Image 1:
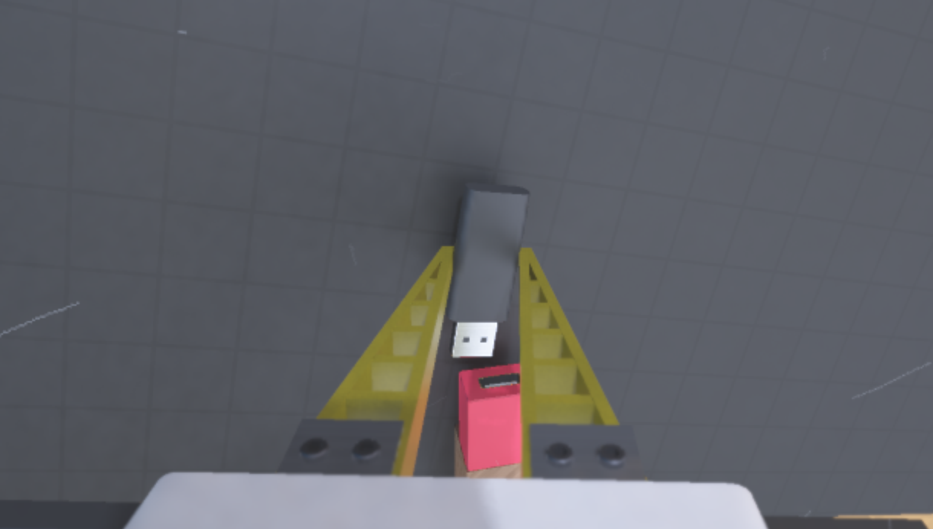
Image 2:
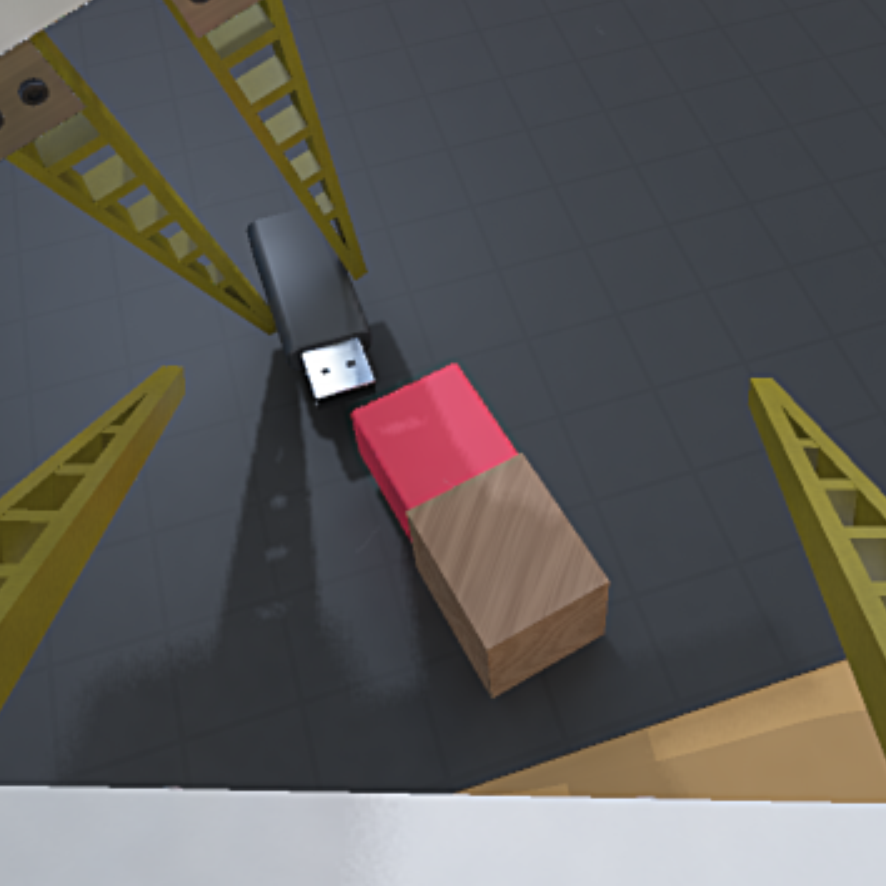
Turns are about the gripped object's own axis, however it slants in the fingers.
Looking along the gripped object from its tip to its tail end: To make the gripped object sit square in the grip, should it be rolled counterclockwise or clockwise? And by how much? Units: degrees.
counterclockwise, 17 deg

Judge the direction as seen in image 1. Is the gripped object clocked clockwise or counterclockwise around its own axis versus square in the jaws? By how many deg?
counterclockwise, 17 deg

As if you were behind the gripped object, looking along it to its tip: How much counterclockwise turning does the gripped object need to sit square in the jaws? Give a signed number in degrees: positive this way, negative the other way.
-17

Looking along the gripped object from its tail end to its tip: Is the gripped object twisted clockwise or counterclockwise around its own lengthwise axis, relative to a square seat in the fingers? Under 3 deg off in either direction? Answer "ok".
counterclockwise
